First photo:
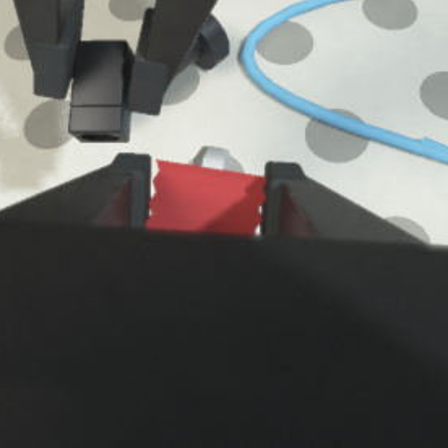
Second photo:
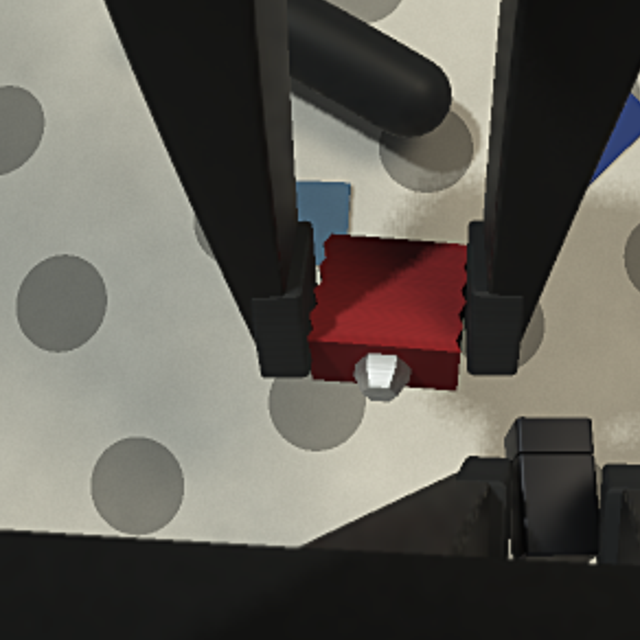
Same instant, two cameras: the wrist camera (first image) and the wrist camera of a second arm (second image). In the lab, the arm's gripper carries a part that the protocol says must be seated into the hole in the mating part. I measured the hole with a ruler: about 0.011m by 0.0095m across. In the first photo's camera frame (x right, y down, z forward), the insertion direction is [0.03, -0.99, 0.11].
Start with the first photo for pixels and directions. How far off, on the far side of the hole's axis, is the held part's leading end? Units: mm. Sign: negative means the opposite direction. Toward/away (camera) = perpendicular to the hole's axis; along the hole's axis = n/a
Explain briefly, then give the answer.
The first photo: leading end at (215, 147), hole at (99, 137)
The second photo: leading end at (379, 394), hole at (546, 427)
Let g be the gap along the axis, d the offset away from the first photo's camera, and s the offset to the right in the first photo
s ≈ 28.1 mm
In the first photo it looks 0.6 mm out along the axis: 0.98 g + 0.22 d - 0.02 s = 0.6
In the second photo it looks 7.6 mm out along the axis: 0.95 g - 0.31 d + 0.02 s = 7.6
Solving: g = 3.7 mm, d = -11.3 mm
=> -11.3

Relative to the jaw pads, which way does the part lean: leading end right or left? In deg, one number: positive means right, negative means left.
6

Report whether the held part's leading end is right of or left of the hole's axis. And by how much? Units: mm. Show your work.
Leading end at (215, 147), hole at (99, 137)
Gap along the axis ≈ 3.7 mm
Pushed straight in, it lands at (216, 132)
Its miss has a component of 116.5 px right
Scale that way ≈ 4.15 px/mm
Offset = 116.5 / 4.15 = 28.1 mm
=> right, 28.1 mm

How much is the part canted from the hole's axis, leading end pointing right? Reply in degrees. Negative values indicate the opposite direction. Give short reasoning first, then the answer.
Leading end at (215, 147)
10 mm back along its center line: (208, 190)
If it were straight, that would be at (214, 190)
The difference has a component of 5.0 px left
At about 4.31 px/mm, that's 5.0 / 4.31 = 1.2 mm
Its tail end leans asin(1.2 / 10) = 7° that way, so its leading end points right
=> 7

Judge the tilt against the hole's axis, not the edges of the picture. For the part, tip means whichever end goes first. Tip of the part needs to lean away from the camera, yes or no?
Yes

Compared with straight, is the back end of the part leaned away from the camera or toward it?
Away from the camera
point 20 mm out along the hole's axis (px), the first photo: (94, 217)
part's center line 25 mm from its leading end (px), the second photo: (397, 269)
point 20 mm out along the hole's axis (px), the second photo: (539, 324)
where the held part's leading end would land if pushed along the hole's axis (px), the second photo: (379, 415)

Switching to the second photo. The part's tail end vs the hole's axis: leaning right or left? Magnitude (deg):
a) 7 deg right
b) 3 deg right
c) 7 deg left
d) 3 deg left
a

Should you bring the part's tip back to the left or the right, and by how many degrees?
The right, 7°
